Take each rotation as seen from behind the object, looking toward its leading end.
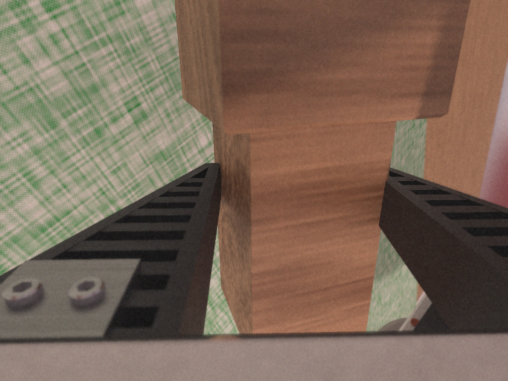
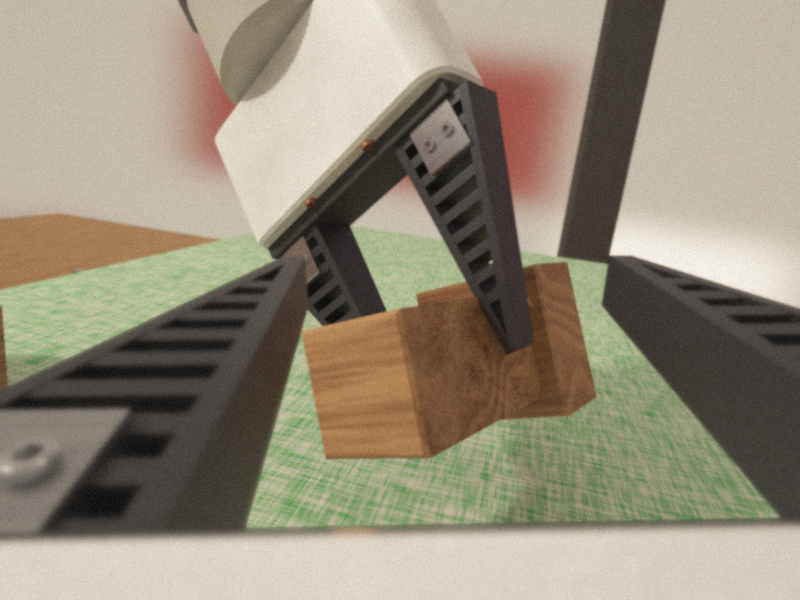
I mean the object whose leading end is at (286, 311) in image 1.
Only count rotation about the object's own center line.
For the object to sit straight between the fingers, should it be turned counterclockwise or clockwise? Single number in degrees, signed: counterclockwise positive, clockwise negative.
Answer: -17
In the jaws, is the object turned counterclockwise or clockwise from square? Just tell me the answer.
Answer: Counterclockwise
